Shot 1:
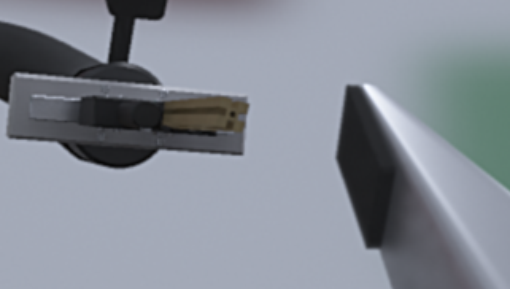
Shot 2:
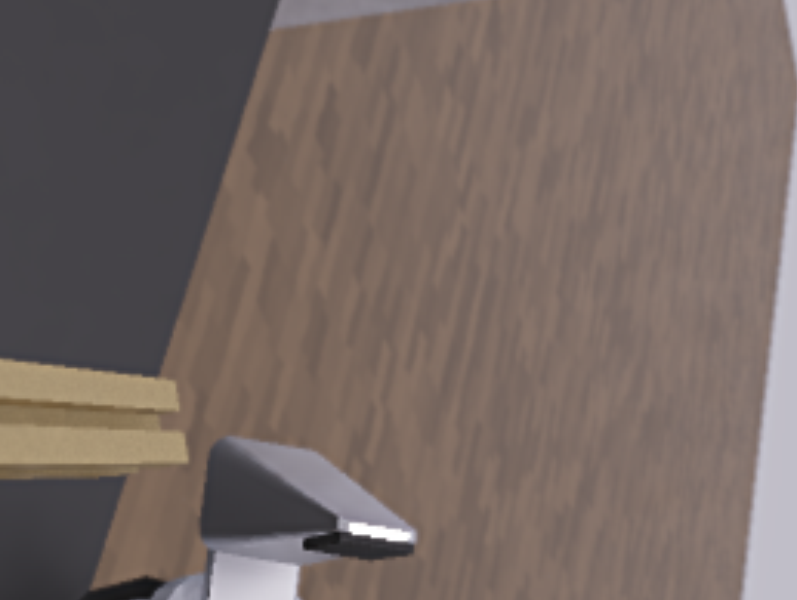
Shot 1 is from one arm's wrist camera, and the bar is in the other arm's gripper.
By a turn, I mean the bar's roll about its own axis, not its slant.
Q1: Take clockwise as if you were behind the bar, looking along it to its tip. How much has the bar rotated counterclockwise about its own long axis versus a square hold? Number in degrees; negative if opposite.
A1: +11
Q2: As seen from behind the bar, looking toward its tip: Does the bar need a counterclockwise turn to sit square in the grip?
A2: No
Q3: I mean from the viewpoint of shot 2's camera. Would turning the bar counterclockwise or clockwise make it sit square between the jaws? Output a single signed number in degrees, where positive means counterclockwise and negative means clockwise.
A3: -11
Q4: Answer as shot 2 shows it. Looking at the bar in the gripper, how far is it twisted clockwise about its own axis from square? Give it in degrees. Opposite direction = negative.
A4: -11
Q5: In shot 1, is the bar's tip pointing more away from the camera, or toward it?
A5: Toward
